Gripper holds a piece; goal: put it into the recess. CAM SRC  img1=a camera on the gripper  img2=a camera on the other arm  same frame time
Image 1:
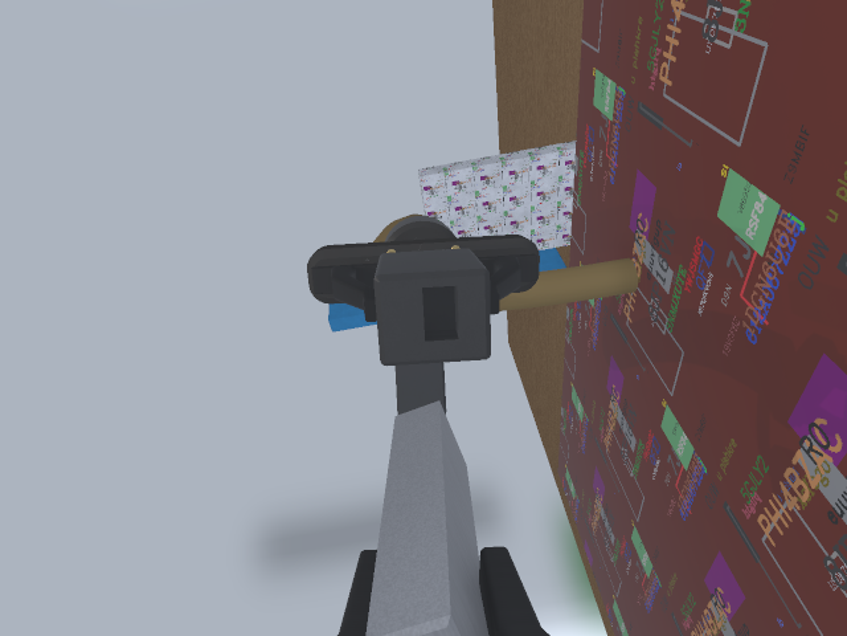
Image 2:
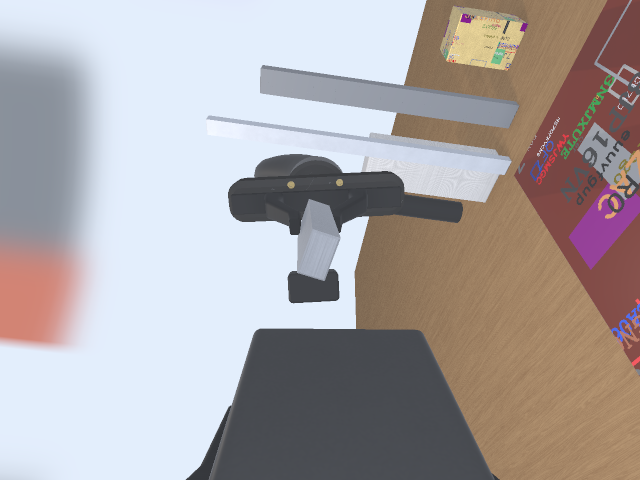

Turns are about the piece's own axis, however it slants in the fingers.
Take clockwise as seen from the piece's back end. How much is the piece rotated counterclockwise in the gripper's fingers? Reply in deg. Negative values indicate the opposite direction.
+21.9
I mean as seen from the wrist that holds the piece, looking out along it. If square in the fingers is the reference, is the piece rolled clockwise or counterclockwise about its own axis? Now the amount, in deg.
counterclockwise, 21.9°
